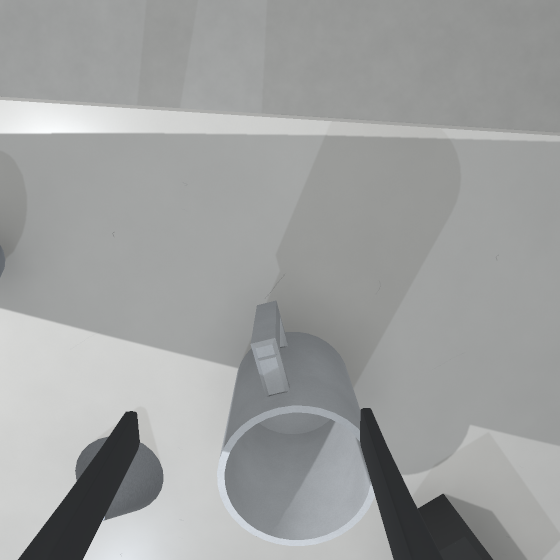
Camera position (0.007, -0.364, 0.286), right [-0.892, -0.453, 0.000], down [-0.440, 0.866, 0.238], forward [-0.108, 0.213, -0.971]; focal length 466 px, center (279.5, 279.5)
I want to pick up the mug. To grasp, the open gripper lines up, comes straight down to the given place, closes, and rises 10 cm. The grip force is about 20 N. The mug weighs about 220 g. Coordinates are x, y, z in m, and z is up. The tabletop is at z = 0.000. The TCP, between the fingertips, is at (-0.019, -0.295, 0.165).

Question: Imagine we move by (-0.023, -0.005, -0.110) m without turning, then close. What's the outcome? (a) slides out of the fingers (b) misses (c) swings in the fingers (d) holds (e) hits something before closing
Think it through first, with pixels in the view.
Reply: Open fingertips: (246, 322) and (368, 321)
Their height above the table: 0.055 m
Way in: clear.
The fingers overlap it by 0.029 m from their tips.
Width at the pads: 0.012 m
Once gripped, the pads press on it head-on.
Weight: about 220 g
Center of mass: (291, 408), 0.057 m horizontally from the middle of where it's gripped
The pads can hold that.
Answer: d
